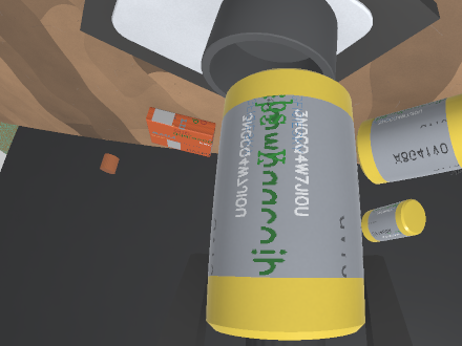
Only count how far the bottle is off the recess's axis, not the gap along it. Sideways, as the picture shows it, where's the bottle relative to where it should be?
Too far right
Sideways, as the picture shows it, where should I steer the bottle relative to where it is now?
Further left
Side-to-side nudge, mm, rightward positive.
-8.3 mm
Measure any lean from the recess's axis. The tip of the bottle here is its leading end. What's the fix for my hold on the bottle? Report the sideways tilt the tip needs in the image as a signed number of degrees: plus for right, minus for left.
6.0°
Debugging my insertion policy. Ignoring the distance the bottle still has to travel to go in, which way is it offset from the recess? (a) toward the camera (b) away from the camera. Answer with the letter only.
a
